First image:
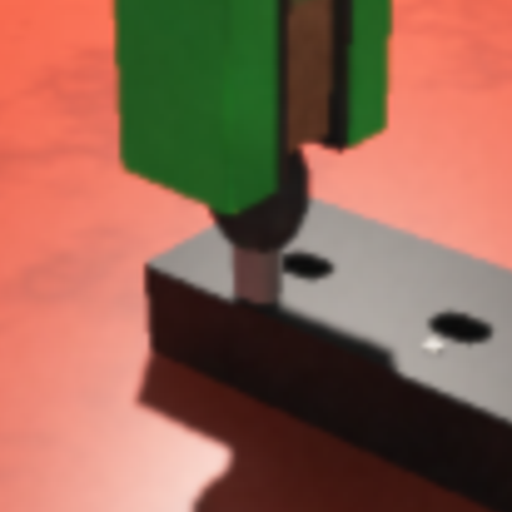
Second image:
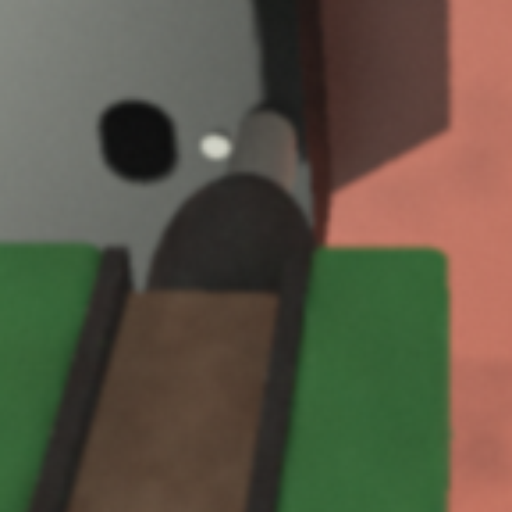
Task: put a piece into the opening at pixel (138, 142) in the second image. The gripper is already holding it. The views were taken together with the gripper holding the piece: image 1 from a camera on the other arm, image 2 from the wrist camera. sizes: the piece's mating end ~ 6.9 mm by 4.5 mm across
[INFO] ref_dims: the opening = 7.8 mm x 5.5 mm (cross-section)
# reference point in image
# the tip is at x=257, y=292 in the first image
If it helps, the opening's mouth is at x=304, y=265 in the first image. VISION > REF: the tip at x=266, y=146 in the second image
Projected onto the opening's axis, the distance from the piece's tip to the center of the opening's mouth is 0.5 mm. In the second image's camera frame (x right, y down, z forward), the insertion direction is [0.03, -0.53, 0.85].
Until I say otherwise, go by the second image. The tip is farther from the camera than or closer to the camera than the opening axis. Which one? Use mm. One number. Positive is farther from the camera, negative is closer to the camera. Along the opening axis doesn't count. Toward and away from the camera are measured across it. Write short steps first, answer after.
The second image: tip at x=266, y=146, opening at x=138, y=142
The first image: tip at x=257, y=292, opening at x=304, y=265
Let g be the gap along the axis, d the offset away from the second image's camera, and s the offset to the right in the second image
s ≈ 9.3 mm
In the second image it looks -2.0 mm out along the axis: 0.66 g + 0.75 d - 0.04 s = -2.0
In the first image it looks -6.1 mm across the axis (right is positive): -0.58 d - 0.81 s = -6.1
Solving: g = 0.3 mm, d = -2.5 mm
Final answer: -2.5
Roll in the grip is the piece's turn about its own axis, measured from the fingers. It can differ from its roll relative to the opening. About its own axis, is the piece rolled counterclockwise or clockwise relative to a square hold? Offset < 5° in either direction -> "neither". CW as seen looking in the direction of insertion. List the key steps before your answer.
Across its tip, its midline runs from x=236, y=145 to x=296, y=147
Square in the fingers, that would run from x=236, y=145 to x=296, y=147
So it's rolled about 0°
Final answer: neither
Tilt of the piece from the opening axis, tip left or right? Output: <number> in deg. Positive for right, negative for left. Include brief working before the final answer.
Tip at x=266, y=146
30 mm back along its center line: x=196, y=471
If it were straight, that would be at x=207, y=473
The difference has a component of 11.3 px left
At about 16.63 px/mm, that's 11.3 / 16.63 = 0.7 mm
Its rear end leans asin(0.7 / 30) = 1° that way, so its tip points right
Final answer: 1
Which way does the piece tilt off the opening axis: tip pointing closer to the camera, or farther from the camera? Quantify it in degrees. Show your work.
If it were straight, the piece would be seen about 41° from end-on
It's seen about 41° from end-on
Its rear end leans 41 - 41 = 0°
Final answer: 0°
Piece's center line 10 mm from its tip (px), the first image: x=257, y=222
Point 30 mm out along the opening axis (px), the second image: x=50, y=466
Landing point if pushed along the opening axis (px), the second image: x=266, y=142
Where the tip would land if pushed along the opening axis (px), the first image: x=257, y=295
